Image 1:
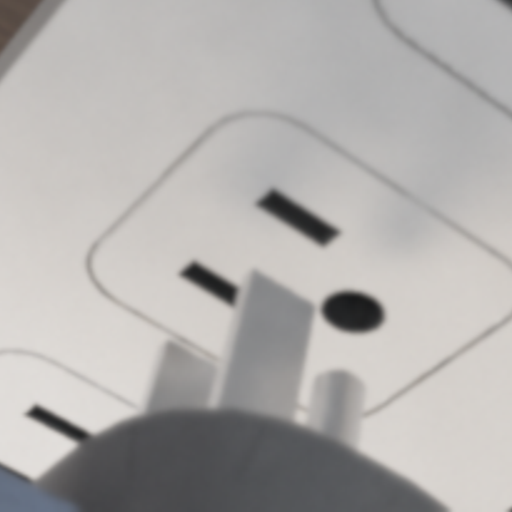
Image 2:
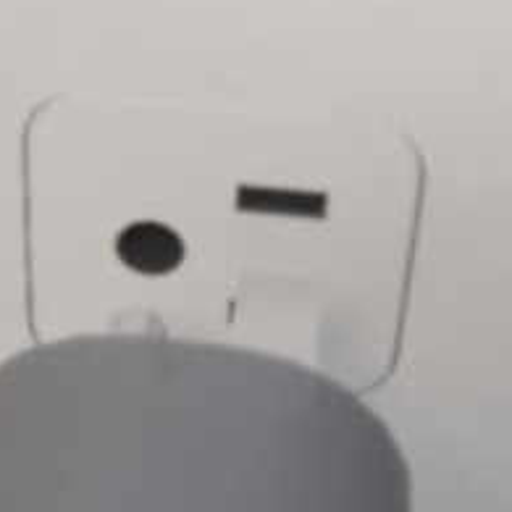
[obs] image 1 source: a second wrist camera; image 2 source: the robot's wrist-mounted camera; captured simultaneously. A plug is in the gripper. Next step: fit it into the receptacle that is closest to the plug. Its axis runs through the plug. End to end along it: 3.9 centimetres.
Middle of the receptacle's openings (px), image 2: (217, 254)
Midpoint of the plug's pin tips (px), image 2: (211, 333)
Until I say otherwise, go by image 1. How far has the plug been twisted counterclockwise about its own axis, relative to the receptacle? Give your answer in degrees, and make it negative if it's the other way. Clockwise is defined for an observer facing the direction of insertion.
0
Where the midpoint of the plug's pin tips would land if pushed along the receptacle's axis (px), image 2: (223, 261)
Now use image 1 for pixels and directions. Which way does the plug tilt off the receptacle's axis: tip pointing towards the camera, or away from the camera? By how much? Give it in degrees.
Towards, 1°
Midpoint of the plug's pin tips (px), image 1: (285, 350)
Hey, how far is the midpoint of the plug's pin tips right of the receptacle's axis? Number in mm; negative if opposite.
0
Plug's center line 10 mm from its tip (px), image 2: (191, 439)
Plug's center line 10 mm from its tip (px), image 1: (261, 465)
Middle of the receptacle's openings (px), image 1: (302, 281)
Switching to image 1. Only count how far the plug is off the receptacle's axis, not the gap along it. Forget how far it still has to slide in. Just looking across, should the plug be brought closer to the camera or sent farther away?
farther away
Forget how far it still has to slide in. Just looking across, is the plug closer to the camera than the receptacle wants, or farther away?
closer
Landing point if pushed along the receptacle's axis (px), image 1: (302, 275)
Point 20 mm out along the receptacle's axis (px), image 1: (256, 495)
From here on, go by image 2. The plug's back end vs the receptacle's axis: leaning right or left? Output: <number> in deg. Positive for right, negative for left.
-1
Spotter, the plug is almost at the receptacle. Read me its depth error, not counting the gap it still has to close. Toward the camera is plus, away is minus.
-1 mm
